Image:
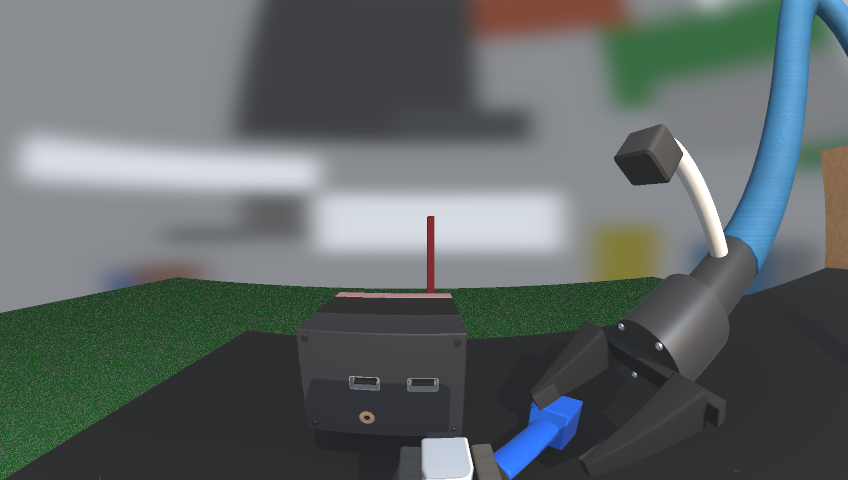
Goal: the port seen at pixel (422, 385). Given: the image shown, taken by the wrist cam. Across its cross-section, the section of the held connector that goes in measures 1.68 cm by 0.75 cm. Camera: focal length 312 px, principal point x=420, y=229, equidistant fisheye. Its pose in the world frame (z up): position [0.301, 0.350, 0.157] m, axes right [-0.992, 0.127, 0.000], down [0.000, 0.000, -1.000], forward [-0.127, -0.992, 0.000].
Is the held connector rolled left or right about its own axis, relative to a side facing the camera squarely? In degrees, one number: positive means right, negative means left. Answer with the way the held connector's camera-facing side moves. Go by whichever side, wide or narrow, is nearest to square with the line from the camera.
6

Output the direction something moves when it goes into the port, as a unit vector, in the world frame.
[-0.13, -0.99, 0.00]

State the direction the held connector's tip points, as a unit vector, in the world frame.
[-0.13, -0.99, 0.00]

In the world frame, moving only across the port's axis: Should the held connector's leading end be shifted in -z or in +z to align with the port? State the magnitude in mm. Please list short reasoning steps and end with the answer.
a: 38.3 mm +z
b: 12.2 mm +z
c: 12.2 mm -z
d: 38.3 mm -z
Move right ≈ -9.2 mm, along [-0.99, 0.13, 0.06]
Move away from the camera ≈ -12.8 mm, along [-0.06, 0.01, -1.00]
z: -9.2 × 0.06 + -12.8 × -1.0 = 12.2 mm
Final answer: b

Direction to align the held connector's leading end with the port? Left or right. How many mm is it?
left, 9.2 mm

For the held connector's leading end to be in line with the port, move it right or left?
left

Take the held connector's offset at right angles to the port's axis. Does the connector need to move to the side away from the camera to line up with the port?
No

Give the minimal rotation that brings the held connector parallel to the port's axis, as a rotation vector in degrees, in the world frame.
[0, 0, 0]

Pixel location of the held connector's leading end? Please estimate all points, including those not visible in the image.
x=443, y=437

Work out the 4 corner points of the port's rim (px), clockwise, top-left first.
x=408, y=379, x=437, y=379, x=437, y=390, x=408, y=390

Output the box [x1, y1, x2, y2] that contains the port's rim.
[408, 379, 437, 390]

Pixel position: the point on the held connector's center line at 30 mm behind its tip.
x=447, y=476

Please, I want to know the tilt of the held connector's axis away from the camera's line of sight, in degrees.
38°

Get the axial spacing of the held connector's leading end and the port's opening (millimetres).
37.2 mm

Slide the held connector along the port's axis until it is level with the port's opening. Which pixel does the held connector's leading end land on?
x=439, y=401

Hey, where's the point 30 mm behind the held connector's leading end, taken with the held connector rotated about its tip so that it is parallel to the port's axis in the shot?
x=447, y=476

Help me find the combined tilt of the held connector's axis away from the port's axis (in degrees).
0°

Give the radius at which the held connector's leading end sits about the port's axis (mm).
15.7 mm
